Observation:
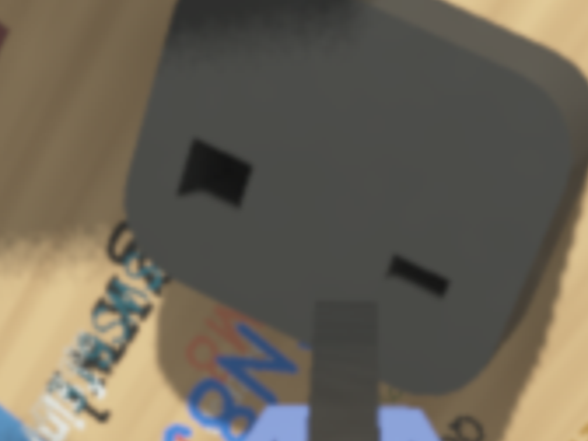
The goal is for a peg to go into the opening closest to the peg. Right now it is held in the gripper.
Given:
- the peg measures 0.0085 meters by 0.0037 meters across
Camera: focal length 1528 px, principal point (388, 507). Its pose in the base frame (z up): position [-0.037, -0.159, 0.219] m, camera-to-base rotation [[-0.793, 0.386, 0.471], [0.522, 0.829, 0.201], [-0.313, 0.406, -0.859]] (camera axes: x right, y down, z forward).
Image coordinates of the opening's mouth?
(417, 279)

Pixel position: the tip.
(345, 313)

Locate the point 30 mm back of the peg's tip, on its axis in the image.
(343, 421)

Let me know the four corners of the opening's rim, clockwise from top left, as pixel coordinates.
(393, 253), (450, 280), (440, 306), (383, 279)

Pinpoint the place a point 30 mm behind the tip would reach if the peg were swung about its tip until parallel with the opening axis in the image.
(261, 388)

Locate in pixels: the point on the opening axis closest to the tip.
(393, 301)

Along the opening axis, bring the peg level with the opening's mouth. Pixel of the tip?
(371, 291)

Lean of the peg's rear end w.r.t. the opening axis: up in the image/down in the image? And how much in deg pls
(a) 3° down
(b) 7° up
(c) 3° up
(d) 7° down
d

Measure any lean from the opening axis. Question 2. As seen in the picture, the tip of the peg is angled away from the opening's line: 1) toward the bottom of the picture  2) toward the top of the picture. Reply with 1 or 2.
2

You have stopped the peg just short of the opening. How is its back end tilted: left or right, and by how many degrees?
Right, 19°

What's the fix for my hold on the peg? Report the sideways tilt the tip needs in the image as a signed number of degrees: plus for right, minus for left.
19°

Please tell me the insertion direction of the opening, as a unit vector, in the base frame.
[0.00, 0.00, -1.00]

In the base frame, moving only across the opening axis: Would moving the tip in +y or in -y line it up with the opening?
+y

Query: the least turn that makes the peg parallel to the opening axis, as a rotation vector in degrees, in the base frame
[17, 12, 0]

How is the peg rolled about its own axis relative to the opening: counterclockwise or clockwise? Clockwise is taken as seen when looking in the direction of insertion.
Counterclockwise

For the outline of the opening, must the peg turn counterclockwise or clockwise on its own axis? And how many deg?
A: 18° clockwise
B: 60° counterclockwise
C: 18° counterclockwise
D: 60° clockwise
A

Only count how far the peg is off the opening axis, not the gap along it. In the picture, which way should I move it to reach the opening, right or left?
right

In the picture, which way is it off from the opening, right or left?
left

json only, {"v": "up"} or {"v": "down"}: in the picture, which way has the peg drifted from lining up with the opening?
{"v": "down"}

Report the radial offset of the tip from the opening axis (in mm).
7.2 mm
